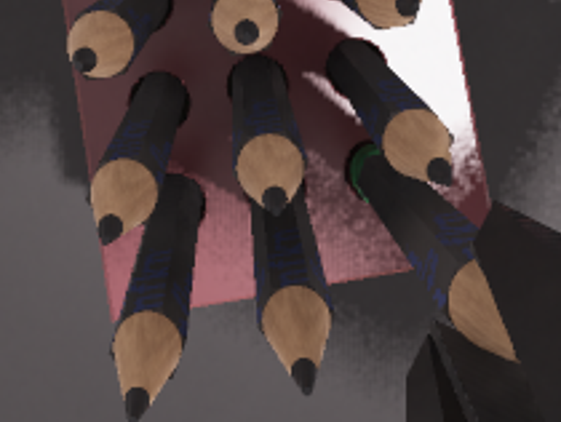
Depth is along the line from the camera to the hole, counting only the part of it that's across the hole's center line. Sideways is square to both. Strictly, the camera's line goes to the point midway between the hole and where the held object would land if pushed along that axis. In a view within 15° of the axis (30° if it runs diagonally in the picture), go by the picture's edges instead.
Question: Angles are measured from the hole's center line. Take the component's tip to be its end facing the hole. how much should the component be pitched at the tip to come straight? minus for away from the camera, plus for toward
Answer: +6°
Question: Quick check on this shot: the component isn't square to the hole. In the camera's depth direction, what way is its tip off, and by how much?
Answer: Away from the camera, 6°
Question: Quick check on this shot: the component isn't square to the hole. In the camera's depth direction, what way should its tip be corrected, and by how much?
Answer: Toward the camera, 6°
